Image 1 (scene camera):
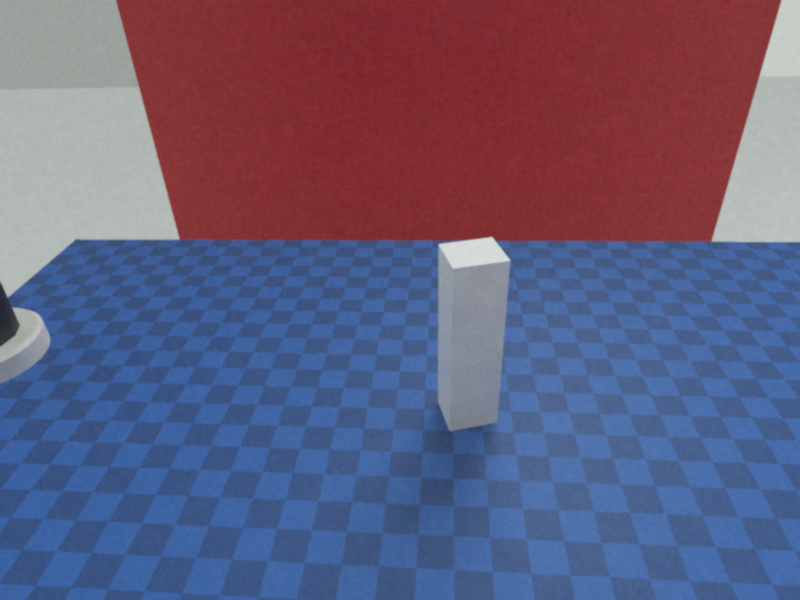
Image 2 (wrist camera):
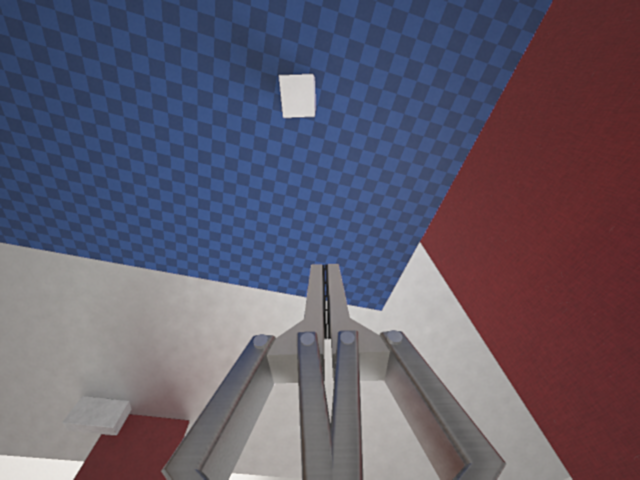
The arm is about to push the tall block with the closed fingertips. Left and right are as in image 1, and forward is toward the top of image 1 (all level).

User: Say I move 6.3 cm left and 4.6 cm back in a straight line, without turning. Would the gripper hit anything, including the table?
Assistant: No
